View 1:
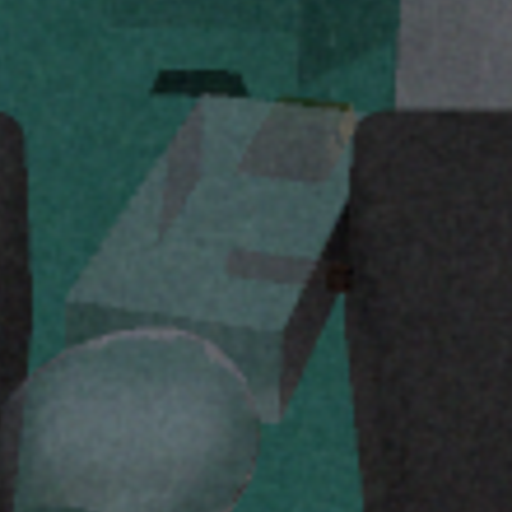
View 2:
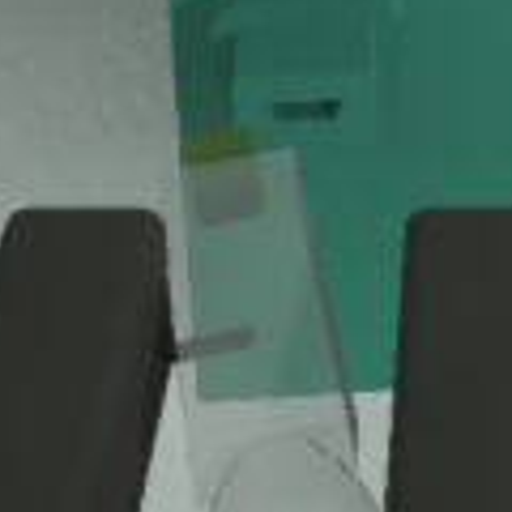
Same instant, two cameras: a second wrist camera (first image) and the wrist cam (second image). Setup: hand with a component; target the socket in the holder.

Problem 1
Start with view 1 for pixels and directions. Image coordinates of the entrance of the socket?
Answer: (199, 83)

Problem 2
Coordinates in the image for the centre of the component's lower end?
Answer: (314, 107)

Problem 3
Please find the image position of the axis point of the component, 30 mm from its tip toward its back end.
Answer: (163, 377)

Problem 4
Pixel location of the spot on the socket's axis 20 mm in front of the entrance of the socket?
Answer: (169, 264)

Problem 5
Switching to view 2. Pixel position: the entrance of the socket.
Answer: (305, 111)

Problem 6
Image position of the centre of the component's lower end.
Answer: (216, 136)

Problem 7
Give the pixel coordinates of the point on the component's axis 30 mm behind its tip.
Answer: (280, 482)

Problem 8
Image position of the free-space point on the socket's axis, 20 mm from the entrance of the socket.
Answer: (297, 314)

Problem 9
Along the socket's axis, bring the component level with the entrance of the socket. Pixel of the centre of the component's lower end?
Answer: (218, 115)

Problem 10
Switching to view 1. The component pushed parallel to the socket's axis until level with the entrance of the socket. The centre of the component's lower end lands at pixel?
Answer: (316, 88)

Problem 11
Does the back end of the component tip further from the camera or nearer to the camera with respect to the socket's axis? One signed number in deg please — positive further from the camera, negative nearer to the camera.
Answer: -1

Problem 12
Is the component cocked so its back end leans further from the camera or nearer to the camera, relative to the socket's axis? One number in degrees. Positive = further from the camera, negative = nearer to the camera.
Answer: -1

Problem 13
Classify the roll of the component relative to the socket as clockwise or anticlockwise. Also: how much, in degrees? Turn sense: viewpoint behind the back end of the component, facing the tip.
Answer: 0 degrees

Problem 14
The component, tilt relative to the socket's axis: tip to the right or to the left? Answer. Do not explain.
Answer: right

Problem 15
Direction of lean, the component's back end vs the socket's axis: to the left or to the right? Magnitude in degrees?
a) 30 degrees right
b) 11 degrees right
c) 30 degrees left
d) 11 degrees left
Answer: d
